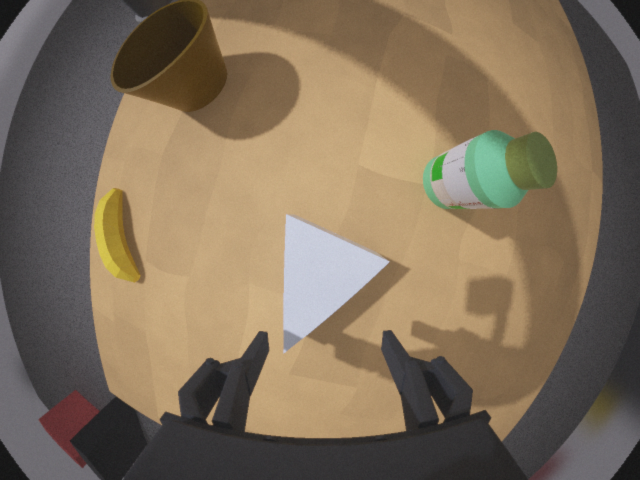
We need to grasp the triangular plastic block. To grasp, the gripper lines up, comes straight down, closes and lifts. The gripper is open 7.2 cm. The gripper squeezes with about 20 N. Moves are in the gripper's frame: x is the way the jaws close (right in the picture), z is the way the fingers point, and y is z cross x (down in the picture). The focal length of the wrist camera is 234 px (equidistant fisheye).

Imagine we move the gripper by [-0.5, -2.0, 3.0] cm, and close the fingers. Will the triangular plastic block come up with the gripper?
Yes.
